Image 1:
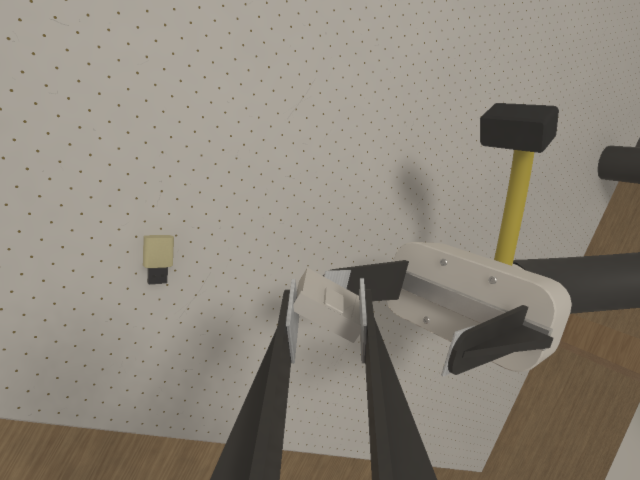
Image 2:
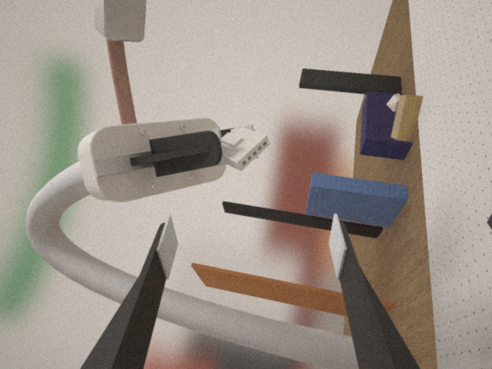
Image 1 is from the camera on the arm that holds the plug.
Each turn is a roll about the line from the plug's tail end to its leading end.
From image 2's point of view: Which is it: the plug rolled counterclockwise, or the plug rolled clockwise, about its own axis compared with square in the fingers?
Counterclockwise
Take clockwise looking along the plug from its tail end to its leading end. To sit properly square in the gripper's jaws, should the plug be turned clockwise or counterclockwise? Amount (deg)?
Counterclockwise, 32°
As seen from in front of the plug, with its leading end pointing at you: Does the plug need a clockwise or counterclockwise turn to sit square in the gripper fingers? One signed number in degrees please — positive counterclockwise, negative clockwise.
-32
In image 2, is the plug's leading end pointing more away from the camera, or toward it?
Toward
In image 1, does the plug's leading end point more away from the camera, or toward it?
Away
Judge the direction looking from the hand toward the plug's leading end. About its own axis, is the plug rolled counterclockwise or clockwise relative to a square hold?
Clockwise
